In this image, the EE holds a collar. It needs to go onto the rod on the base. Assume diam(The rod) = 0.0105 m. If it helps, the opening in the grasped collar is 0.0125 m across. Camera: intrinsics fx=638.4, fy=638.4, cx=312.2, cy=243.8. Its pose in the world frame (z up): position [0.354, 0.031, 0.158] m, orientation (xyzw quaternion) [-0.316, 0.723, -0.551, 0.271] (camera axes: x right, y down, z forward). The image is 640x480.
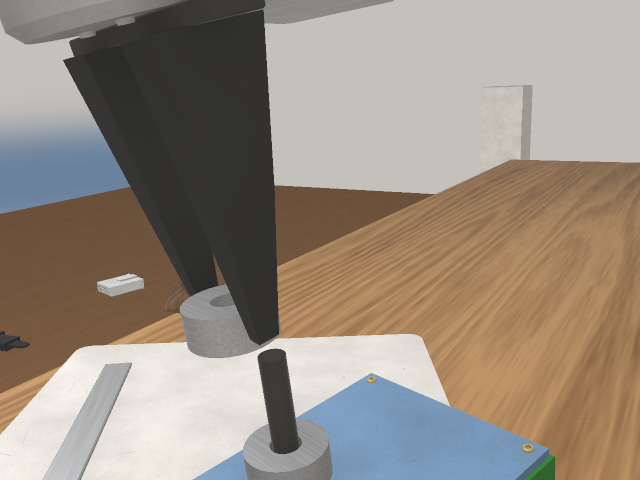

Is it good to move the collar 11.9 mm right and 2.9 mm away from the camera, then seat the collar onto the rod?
Yes. It's already straight, so go ahead.
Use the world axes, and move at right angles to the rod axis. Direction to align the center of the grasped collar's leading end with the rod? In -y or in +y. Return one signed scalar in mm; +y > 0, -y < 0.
-11.6
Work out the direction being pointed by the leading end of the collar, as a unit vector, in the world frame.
[-0.03, -0.10, -0.99]
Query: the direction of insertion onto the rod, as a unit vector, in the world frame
[0.00, -0.11, -0.99]
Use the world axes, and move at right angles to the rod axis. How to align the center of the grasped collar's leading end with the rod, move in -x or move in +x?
-x
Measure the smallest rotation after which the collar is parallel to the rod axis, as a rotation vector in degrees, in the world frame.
[0, -2, 0]
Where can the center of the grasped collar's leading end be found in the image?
(234, 336)
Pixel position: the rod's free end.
(271, 355)
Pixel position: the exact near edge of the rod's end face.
(273, 362)
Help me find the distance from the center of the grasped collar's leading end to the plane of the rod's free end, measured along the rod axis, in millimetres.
11.6
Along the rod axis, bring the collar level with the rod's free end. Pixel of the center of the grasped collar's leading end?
(239, 365)
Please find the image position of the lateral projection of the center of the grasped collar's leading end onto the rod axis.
(267, 326)
